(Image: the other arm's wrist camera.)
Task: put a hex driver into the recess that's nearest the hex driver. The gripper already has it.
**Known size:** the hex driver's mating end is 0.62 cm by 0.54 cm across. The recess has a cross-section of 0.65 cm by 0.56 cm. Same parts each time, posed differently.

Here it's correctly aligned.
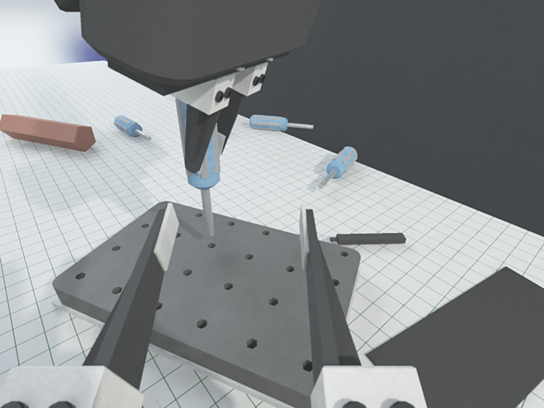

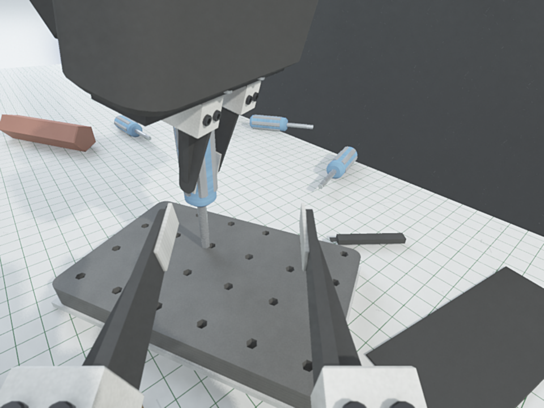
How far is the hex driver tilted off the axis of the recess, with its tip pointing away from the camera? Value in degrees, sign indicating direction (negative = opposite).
+5

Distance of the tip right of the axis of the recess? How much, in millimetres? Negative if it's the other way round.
-4.1
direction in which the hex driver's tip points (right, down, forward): [-0.05, 0.80, 0.60]

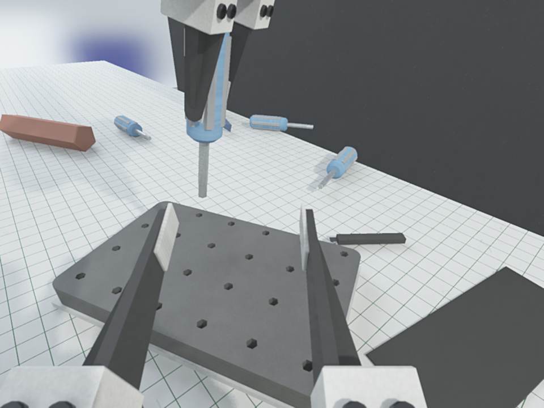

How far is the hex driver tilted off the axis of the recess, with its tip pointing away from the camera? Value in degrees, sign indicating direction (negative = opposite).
+5

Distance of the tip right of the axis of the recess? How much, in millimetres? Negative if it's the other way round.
-2.3
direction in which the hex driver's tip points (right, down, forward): [-0.16, 0.80, 0.57]

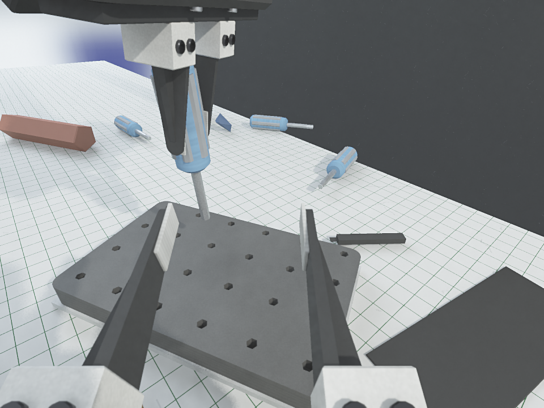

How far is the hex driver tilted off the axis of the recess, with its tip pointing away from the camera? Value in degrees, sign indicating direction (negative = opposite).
+6

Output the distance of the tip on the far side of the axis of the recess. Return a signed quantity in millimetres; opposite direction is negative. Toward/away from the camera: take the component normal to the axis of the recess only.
-0.6

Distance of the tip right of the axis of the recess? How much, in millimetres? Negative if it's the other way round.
-1.7
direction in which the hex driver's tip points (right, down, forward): [0.03, 0.78, 0.63]

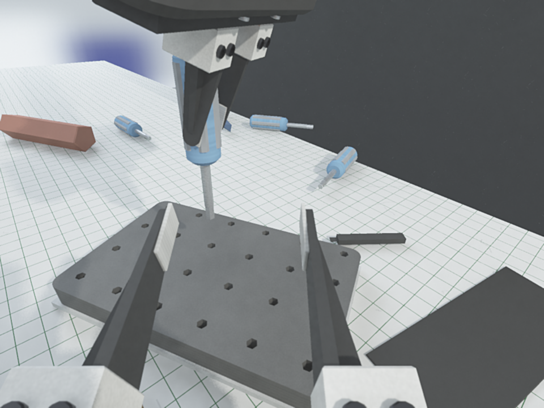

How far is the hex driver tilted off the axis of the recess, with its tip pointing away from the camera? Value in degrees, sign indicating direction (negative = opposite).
0

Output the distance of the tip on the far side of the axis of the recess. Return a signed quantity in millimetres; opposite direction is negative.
-6.0

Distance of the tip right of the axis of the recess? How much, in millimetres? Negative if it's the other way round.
+1.5
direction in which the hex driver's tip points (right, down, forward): [-0.02, 0.84, 0.53]

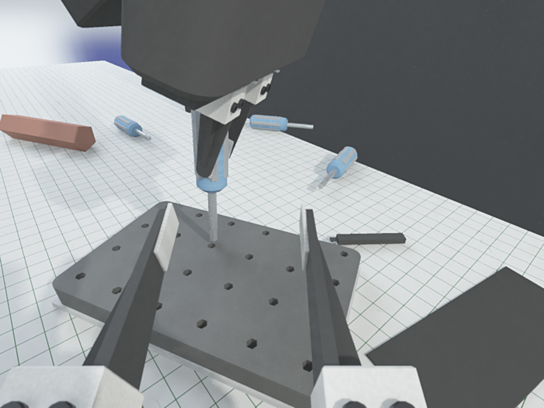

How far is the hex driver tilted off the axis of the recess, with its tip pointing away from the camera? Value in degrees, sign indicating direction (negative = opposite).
-5

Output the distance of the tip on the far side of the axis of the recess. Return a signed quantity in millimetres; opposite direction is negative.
+3.0

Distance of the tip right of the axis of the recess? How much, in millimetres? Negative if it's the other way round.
+2.0
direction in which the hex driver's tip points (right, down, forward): [-0.06, 0.89, 0.45]
